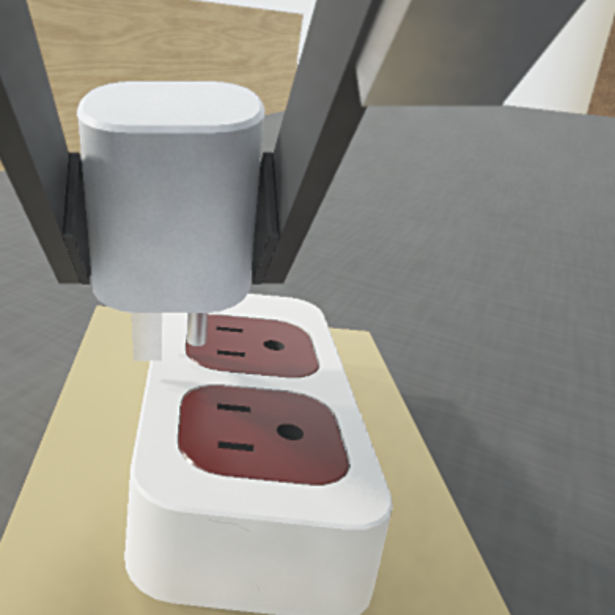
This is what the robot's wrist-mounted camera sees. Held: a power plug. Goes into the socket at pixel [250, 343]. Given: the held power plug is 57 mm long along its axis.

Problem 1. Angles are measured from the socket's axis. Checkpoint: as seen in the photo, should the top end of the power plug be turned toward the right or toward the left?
right
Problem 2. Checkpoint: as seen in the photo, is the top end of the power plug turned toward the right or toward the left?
left
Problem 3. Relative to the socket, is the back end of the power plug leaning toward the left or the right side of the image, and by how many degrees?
Toward the left side, 2.6 degrees
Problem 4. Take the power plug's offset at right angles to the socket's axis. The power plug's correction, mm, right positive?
18.9 mm
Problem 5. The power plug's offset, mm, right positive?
-18.9 mm
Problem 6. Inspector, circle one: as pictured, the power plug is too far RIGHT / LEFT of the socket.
Left
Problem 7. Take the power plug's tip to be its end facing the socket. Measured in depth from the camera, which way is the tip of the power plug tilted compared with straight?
Away from the camera
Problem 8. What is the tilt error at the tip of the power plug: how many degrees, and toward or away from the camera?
14.4° away from the camera
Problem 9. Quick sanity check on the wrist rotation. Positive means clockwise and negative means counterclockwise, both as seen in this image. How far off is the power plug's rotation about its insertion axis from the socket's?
-4.1°
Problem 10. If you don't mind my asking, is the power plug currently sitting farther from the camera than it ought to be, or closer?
closer
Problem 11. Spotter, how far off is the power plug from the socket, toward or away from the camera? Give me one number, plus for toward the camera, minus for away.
+15.6 mm
